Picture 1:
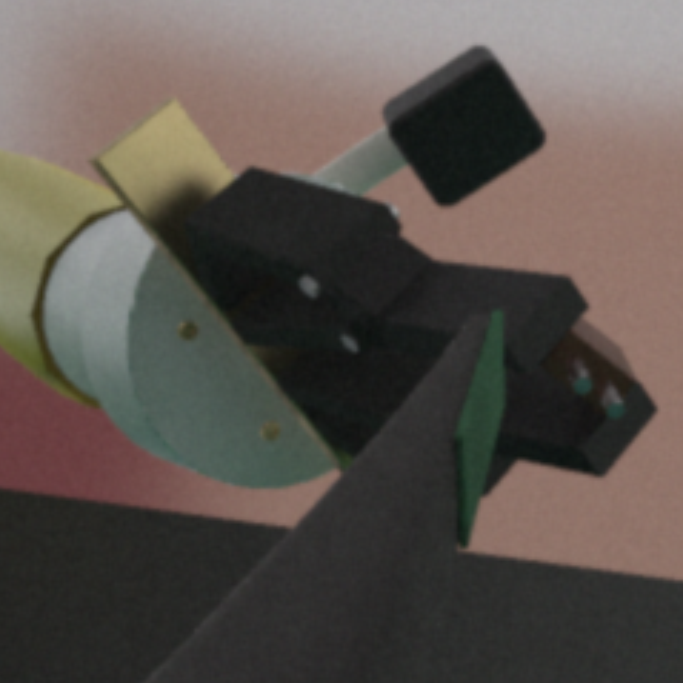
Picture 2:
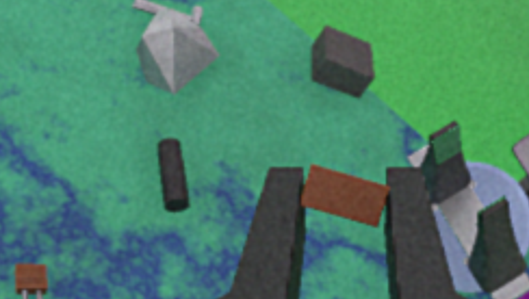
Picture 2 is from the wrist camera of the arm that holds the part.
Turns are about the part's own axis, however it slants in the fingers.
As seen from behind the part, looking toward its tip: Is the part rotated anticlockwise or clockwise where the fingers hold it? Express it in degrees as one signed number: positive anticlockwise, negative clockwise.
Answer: -16
